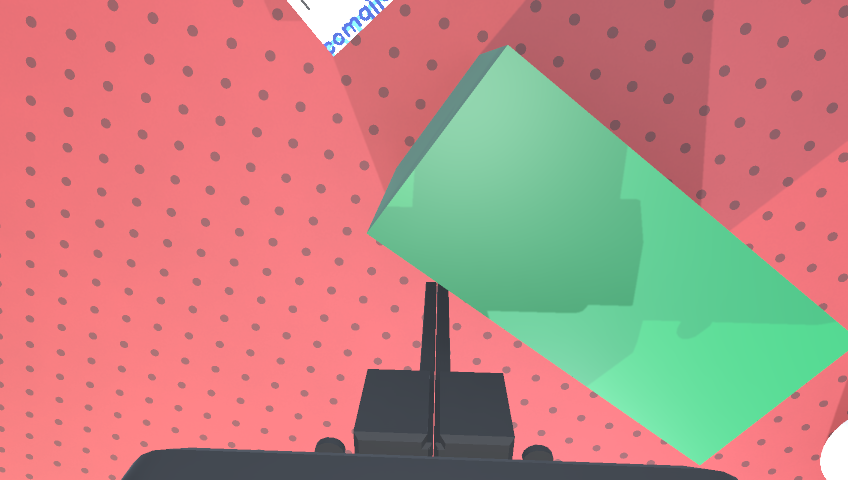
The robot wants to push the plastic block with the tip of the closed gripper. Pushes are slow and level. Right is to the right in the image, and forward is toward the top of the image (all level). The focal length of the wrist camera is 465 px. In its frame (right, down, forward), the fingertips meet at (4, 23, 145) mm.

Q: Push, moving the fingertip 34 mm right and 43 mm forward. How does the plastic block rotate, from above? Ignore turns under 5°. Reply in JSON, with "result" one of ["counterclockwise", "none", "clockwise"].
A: {"result": "clockwise"}
